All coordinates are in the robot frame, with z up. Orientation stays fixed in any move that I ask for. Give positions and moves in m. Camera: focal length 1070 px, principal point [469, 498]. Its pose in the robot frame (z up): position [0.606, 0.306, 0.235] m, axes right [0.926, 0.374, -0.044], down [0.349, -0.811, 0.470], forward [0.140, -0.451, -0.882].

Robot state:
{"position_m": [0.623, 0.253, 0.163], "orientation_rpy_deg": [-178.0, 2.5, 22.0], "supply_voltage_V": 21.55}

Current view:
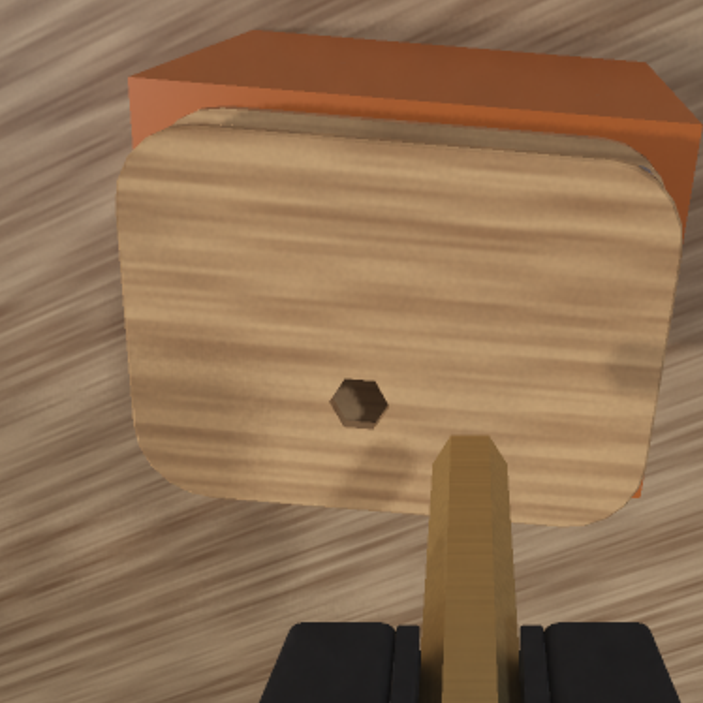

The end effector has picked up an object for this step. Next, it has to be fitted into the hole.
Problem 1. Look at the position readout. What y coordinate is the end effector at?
0.253 m

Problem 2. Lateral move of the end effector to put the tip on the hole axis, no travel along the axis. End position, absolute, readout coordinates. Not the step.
[0.610, 0.240, 0.163]

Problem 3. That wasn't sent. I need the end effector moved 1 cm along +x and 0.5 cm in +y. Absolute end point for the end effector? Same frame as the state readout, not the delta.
[0.633, 0.258, 0.163]
